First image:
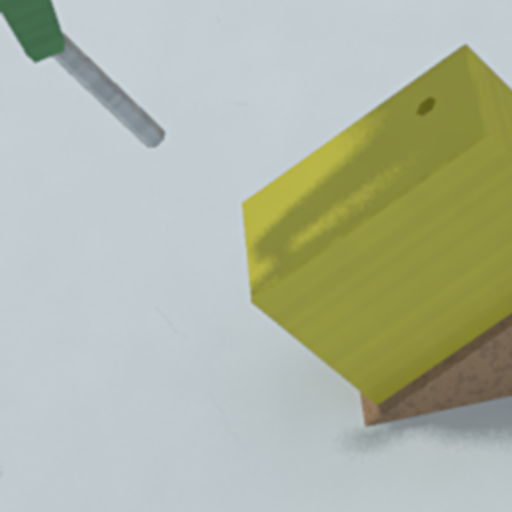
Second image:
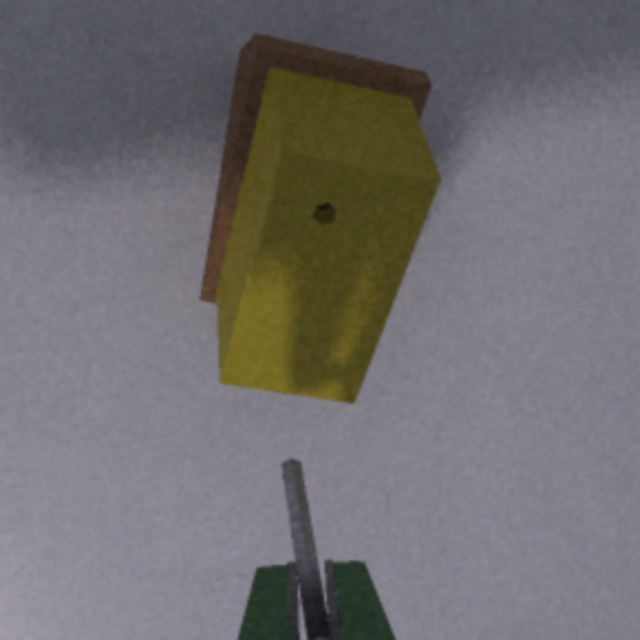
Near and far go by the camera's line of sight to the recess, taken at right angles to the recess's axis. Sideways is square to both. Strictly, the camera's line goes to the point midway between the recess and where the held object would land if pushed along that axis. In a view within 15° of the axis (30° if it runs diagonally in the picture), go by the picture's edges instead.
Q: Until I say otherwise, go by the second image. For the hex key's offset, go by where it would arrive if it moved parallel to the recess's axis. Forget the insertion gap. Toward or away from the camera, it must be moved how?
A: Toward the camera

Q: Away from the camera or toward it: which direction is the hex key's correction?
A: Toward the camera.

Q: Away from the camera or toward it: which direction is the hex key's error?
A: Away from the camera.

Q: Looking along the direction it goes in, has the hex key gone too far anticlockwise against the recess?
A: Yes

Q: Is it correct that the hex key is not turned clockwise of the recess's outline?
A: Yes

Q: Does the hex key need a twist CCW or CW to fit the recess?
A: It needs an 18° twist CW.

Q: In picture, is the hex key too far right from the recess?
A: No

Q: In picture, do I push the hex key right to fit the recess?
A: Yes

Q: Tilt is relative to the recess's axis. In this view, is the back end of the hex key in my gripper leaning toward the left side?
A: No

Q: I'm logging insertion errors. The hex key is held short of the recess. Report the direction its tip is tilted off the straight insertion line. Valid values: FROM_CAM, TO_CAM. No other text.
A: FROM_CAM

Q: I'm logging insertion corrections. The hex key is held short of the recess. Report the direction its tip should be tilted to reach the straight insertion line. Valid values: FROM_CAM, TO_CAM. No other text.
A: TO_CAM

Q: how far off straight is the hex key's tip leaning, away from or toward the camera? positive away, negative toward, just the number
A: +3°
